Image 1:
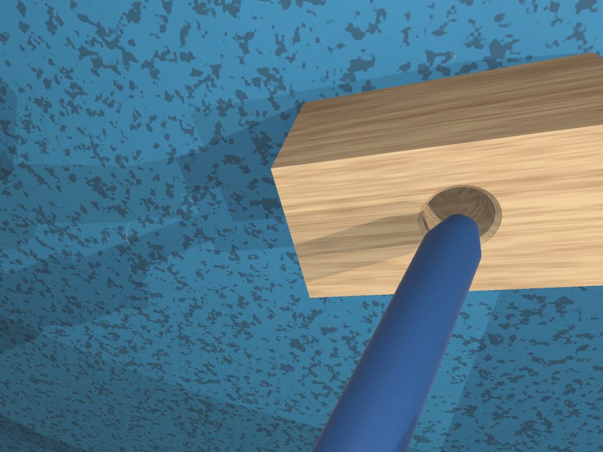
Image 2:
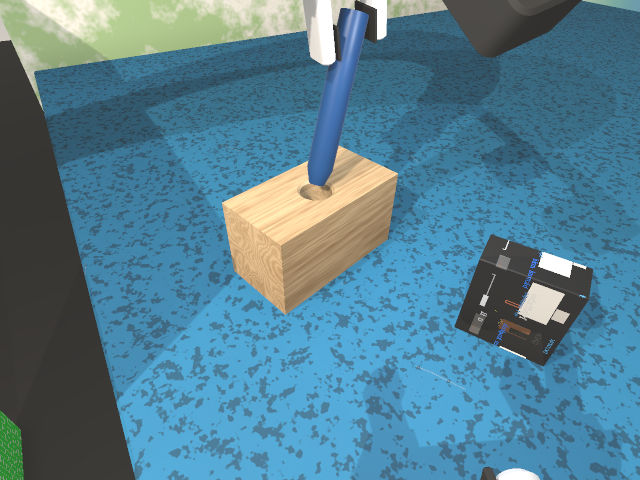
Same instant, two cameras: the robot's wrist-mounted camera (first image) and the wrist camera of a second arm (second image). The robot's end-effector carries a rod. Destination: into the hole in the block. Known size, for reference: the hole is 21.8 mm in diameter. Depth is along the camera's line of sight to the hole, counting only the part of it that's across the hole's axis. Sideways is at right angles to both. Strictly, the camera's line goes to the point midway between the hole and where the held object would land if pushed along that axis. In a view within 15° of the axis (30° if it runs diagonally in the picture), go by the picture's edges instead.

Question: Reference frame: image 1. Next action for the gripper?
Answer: Tilt the rod's rear end 23° to the right and 2° toward the viewer, pivoting on its leading end. Then slide it straight in.
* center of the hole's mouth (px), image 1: (459,219)
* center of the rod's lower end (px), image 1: (461,227)
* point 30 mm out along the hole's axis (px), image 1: (472,284)
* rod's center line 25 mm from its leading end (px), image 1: (434,285)
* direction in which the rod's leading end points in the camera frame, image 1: [0.51, -0.63, 0.58]
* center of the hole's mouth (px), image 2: (316,189)
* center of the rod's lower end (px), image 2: (316,183)
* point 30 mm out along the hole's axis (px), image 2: (316,149)
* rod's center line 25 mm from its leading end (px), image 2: (324,145)
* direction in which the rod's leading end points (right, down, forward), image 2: [-0.22, 0.91, 0.35]
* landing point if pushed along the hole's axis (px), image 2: (316,189)
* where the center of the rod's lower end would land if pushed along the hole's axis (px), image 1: (459,218)

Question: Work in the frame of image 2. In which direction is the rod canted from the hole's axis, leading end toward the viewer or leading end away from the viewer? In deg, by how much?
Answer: toward, 20°

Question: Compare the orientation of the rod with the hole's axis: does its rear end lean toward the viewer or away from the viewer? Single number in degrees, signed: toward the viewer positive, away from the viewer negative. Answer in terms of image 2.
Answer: -20
